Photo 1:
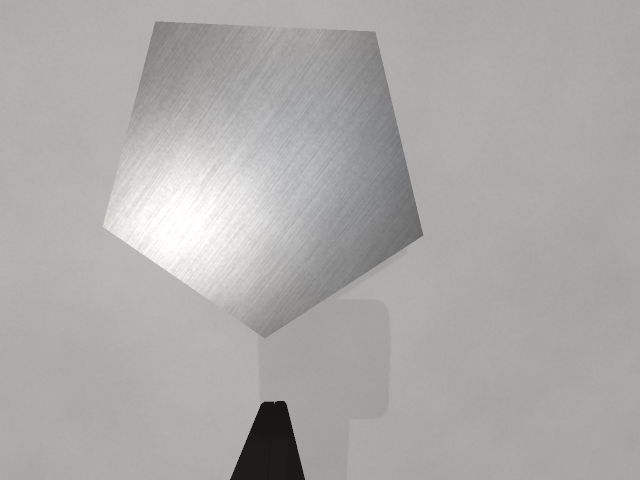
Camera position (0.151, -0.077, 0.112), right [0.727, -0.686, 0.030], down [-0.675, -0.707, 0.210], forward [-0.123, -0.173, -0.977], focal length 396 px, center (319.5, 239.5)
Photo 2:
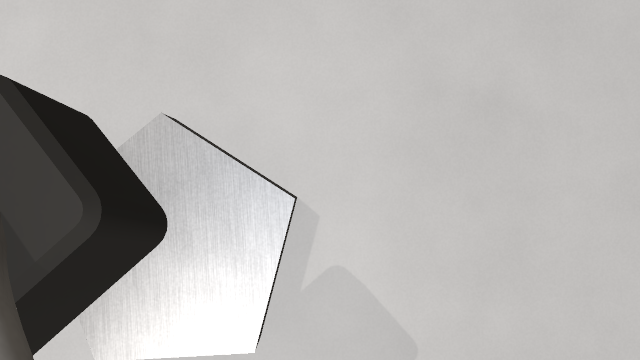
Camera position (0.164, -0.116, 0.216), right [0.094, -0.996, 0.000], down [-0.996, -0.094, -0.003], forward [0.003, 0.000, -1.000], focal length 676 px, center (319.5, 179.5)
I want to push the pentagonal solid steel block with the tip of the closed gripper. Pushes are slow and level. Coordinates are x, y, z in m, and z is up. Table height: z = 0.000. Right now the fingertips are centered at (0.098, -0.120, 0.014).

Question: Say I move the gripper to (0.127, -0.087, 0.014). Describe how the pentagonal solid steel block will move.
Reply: It slides along with almost no turn.

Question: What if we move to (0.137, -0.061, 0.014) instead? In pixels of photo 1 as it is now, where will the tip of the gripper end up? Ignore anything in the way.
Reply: (217, 148)

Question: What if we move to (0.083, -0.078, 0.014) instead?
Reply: (124, 340)
